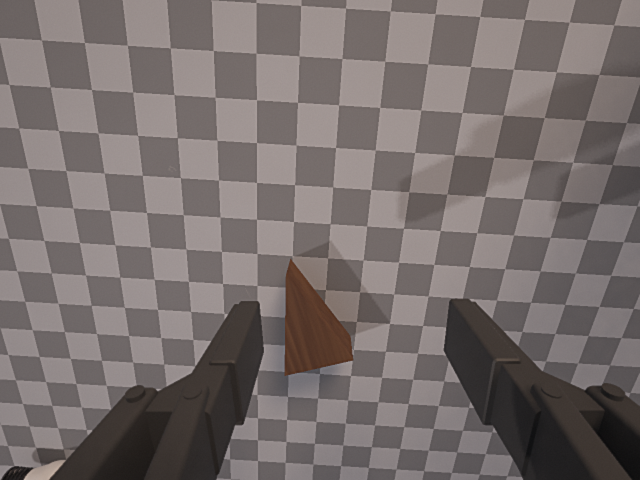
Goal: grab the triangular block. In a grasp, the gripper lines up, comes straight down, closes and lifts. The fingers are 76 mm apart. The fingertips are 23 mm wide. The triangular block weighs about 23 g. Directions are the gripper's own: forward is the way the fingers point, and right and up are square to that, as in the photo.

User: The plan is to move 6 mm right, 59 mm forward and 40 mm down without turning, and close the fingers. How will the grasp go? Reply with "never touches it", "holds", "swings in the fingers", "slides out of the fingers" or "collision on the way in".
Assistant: collision on the way in

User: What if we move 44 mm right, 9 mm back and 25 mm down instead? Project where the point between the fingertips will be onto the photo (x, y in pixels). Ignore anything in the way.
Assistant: [462, 391]

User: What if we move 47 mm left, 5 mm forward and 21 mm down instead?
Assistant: [247, 361]
